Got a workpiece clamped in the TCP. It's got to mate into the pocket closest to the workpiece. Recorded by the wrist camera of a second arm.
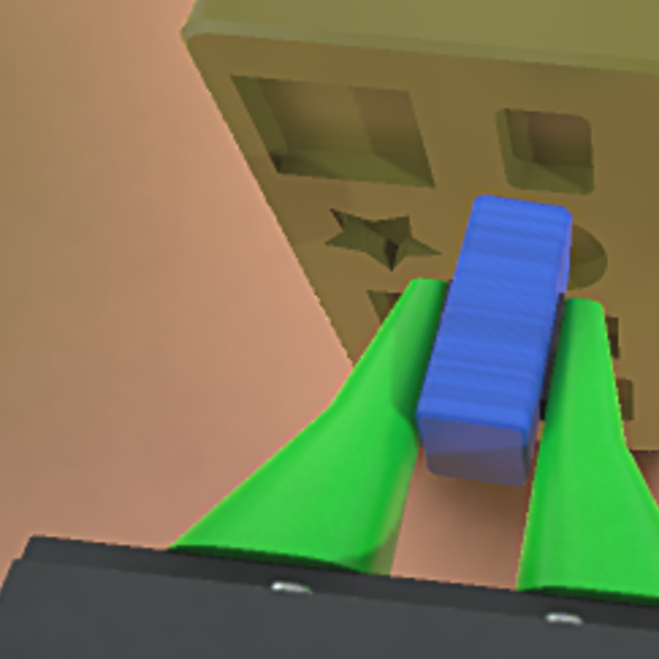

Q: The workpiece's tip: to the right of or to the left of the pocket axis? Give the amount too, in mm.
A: left, 1.0 mm
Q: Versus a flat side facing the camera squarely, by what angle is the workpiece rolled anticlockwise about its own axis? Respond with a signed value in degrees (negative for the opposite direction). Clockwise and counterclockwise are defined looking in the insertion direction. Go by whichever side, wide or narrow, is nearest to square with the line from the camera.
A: 7
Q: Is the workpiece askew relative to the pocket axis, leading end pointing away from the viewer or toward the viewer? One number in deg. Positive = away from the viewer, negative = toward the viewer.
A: 1
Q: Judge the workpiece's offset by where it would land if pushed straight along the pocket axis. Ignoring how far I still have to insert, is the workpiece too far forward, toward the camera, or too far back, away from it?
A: It's too far forward.
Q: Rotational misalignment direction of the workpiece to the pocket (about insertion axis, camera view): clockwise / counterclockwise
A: clockwise
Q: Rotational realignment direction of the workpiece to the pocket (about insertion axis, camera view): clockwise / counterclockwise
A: counterclockwise
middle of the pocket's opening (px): (546, 154)
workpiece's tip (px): (524, 238)
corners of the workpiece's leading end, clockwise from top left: (478, 193), (569, 207), (565, 279), (483, 266)
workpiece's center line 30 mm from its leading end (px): (486, 400)
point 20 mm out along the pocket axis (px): (528, 244)
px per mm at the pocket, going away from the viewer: 2.9
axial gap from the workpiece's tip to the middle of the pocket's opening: 23.1 mm
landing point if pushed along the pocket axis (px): (545, 131)
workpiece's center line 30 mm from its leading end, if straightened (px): (490, 402)
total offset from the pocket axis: 7.6 mm
